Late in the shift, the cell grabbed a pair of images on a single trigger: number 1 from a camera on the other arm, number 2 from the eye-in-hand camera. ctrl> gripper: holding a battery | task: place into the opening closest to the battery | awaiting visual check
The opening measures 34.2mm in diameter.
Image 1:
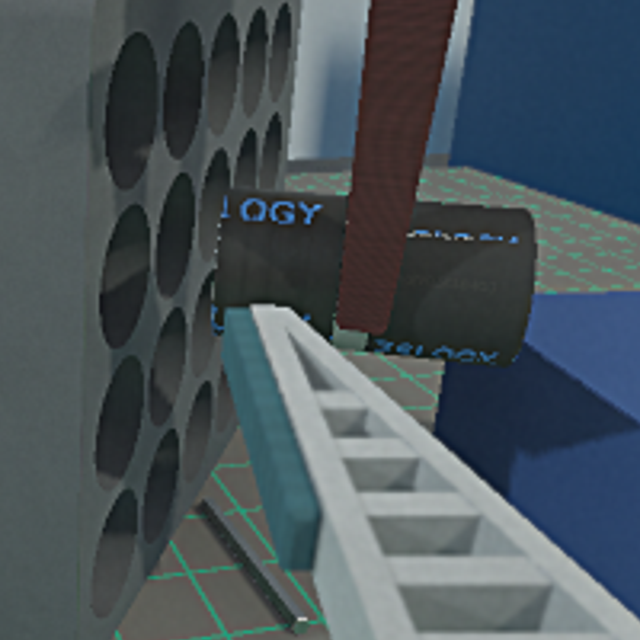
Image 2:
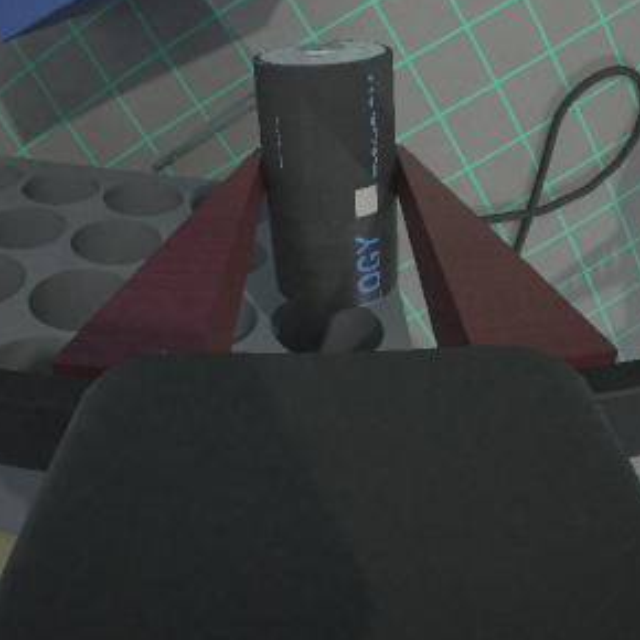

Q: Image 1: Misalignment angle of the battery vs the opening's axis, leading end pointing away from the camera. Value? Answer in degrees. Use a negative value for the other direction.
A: -9
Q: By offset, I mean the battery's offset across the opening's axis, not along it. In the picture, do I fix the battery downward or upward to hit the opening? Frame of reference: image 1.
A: Fix it downward in the picture.
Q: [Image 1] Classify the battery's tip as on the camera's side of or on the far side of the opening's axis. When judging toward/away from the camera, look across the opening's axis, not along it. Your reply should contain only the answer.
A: camera's side
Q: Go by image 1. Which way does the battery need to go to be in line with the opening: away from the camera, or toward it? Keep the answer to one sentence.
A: It needs to go away from the camera.
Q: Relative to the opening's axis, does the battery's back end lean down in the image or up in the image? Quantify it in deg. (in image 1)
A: up, 3 deg
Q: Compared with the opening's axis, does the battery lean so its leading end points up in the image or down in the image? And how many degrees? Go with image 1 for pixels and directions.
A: down, 3 deg
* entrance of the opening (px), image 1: [126, 277]
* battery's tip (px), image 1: [220, 261]
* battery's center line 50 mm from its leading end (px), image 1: [460, 283]
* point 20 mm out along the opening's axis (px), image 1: [210, 289]
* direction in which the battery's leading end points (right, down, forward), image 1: [-0.97, -0.11, 0.22]
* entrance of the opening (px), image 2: [327, 326]
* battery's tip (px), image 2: [337, 277]
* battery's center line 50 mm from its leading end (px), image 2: [325, 96]
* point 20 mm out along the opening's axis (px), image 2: [334, 269]
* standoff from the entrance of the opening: 22 mm
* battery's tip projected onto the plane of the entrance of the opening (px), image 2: [329, 340]
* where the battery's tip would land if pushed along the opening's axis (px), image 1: [127, 248]
